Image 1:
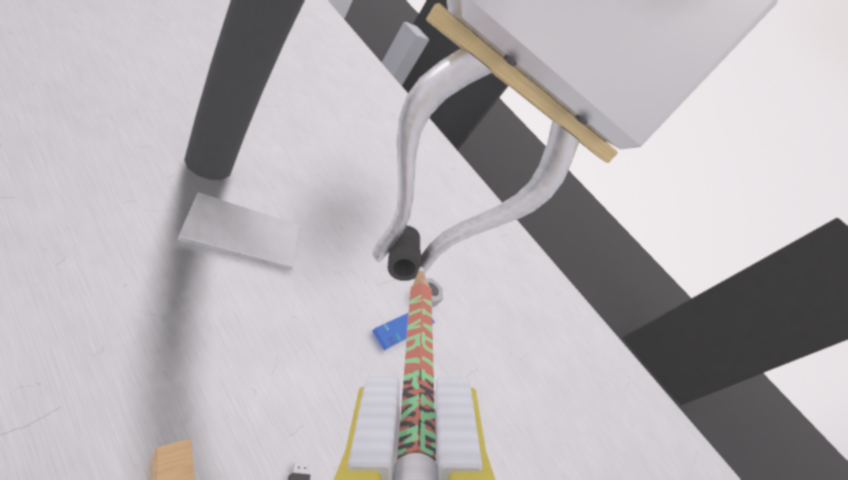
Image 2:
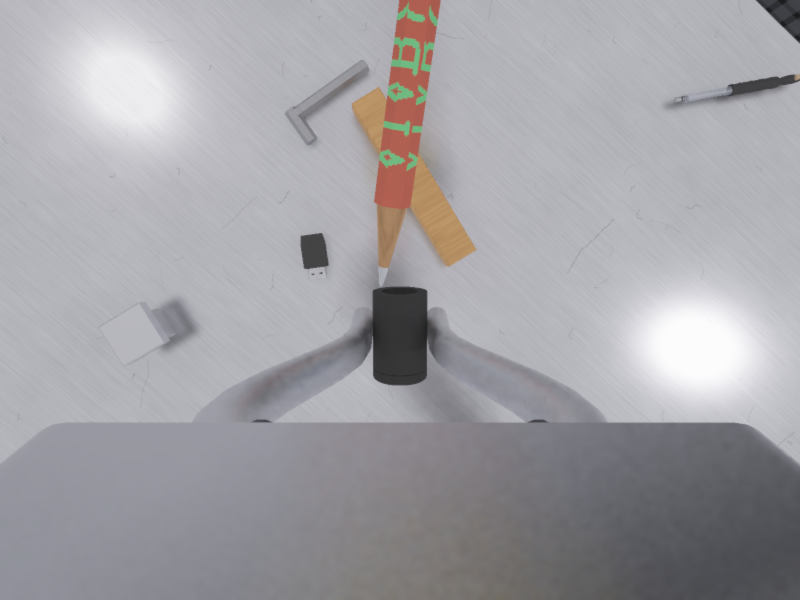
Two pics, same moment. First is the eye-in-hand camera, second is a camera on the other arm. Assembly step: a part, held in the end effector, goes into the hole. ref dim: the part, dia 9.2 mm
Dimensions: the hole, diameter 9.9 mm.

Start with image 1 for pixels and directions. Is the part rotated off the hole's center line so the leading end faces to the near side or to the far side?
far side
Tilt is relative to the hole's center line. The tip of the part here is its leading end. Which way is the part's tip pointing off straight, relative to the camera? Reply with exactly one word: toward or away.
away
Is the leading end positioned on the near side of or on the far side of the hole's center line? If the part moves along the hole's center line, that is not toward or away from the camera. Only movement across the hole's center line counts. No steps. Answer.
near side
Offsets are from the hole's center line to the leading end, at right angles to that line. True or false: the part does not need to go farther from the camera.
False
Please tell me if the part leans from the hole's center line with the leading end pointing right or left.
right
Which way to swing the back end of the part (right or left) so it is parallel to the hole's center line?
right
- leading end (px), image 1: (421, 267)
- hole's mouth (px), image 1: (404, 268)
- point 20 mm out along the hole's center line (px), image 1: (403, 299)
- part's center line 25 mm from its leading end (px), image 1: (420, 297)
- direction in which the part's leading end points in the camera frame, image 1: [0.00, -0.37, 0.93]
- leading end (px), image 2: (381, 285)
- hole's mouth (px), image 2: (399, 291)
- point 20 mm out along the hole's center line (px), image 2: (399, 217)
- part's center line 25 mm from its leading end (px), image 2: (393, 191)
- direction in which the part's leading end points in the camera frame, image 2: [-0.14, 0.93, 0.34]
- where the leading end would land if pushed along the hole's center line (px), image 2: (381, 295)
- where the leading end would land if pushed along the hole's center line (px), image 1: (421, 264)
